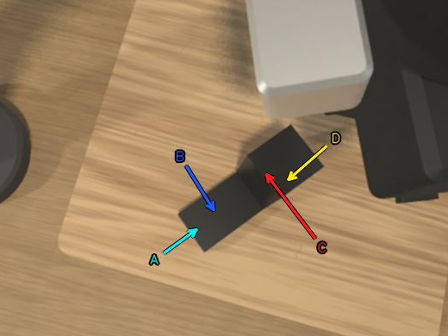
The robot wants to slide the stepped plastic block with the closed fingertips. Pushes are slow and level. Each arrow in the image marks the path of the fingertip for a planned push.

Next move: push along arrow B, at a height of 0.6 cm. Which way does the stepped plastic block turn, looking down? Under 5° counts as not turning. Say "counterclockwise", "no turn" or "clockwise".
counterclockwise
